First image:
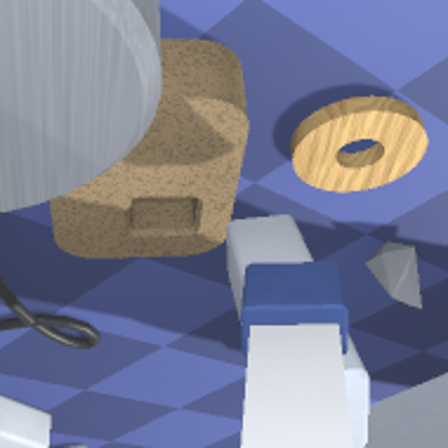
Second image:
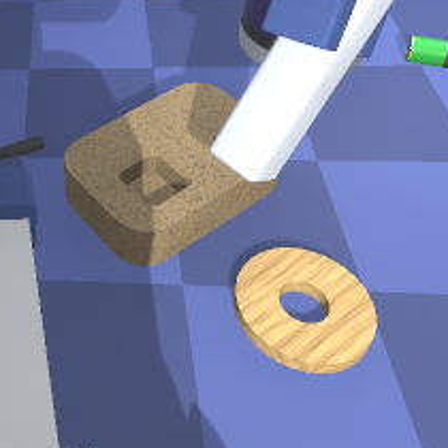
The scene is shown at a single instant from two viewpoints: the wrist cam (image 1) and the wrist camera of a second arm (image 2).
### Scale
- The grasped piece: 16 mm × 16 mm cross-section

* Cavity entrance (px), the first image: (163, 217)
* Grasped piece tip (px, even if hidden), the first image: (260, 246)
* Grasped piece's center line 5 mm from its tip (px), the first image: (264, 256)
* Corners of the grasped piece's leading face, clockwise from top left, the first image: (229, 222), (289, 215), (290, 270), (231, 277)
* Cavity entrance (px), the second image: (152, 176)
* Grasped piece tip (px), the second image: (240, 165)
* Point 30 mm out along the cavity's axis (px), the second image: (158, 107)
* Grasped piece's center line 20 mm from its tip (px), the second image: (277, 107)
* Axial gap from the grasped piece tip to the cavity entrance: 16.2 mm
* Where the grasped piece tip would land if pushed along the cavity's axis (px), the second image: (233, 202)
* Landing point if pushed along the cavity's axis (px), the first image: (253, 188)
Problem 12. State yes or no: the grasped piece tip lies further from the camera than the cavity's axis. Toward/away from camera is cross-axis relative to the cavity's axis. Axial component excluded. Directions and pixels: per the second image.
No
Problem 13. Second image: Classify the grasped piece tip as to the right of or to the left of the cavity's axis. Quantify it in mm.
24.6 mm right
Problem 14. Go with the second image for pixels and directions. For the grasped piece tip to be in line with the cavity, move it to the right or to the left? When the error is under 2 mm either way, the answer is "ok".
Left
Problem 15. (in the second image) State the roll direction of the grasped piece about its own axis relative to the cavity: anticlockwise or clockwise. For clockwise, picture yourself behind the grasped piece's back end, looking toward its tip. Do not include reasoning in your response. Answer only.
Anticlockwise
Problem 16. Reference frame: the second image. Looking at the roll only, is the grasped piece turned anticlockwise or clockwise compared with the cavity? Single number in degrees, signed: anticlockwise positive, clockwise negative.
5
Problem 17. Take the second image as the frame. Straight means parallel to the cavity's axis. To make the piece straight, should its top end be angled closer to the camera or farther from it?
It should be angled closer to the camera.
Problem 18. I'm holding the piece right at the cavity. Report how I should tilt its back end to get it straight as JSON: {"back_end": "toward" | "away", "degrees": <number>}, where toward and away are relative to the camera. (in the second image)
{"back_end": "toward", "degrees": 27}
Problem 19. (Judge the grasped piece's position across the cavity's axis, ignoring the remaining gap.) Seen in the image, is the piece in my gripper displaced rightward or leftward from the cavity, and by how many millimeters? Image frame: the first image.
Rightward, 23.0 mm
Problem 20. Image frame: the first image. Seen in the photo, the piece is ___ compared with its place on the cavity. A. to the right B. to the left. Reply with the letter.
A
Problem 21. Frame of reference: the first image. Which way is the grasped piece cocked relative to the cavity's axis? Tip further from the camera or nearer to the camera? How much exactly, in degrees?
34 degrees further
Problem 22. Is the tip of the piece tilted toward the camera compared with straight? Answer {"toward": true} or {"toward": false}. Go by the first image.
{"toward": false}
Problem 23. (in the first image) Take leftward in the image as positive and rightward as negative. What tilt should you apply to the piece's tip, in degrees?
-4°
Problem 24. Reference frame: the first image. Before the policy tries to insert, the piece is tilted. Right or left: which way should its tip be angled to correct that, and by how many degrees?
Right, 4 degrees
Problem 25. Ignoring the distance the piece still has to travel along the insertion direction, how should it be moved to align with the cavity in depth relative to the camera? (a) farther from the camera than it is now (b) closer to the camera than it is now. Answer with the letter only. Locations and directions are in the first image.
a
